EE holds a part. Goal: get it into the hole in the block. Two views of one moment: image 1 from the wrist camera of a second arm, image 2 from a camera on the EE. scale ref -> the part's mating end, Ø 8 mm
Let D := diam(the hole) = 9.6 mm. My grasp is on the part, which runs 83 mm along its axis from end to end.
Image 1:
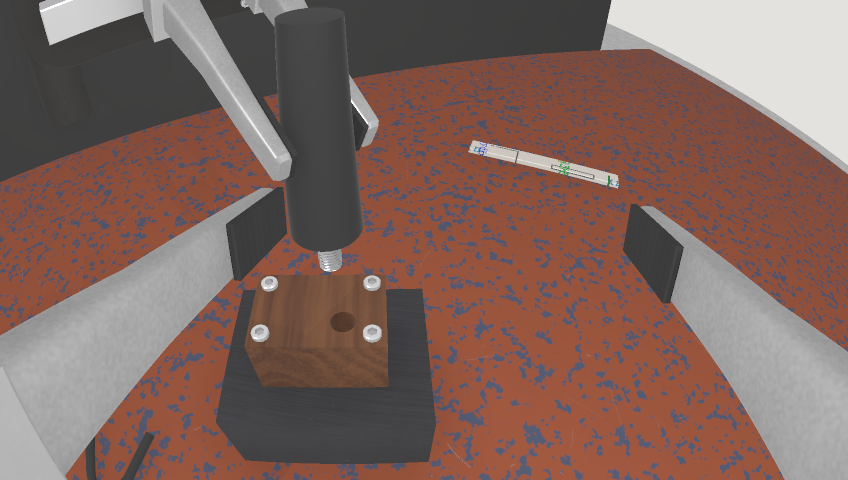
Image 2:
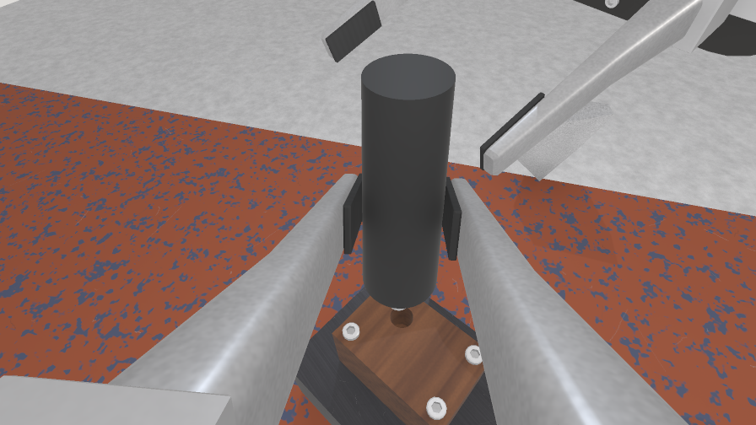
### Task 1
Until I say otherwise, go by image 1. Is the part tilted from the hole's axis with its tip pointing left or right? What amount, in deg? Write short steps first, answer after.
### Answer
Tip at (330, 264)
50 mm back along its center line: (317, 134)
If it were straight, that would be at (317, 134)
The difference has a component of 0.0 px left
At about 3.66 px/mm, that's 0.0 / 3.66 = 0.0 mm
Its top leans asin(0.0 / 50) = 0° that way
Answer: 0°

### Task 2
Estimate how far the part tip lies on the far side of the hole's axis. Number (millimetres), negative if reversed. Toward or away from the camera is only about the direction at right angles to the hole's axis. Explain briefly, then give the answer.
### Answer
Image 1: tip at (330, 264), hole at (342, 321)
Image 2: tip at (398, 300), hole at (401, 316)
Let g be the gap along the axis, d the offset away from image 1's camera, and s the offset to the right in image 1
s ≈ -1.6 mm
In image 1 it looks 20.0 mm out along the axis: 0.61 g + 0.8 d + 0.01 s = 20.0
In image 2 it looks 5.3 mm out along the axis: 0.43 g - 0.8 d + 0.42 s = 5.3
Solving: g = 25.0 mm, d = 6.0 mm
Answer: +6.0
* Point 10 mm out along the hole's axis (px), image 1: (340, 305)
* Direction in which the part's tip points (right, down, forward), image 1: [-0.06, 0.73, 0.68]
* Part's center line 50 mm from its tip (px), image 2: (402, 203)
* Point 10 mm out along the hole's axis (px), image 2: (402, 305)
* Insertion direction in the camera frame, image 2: [0.02, 0.67, 0.74]
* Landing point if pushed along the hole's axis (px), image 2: (397, 330)
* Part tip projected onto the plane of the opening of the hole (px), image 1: (337, 309)
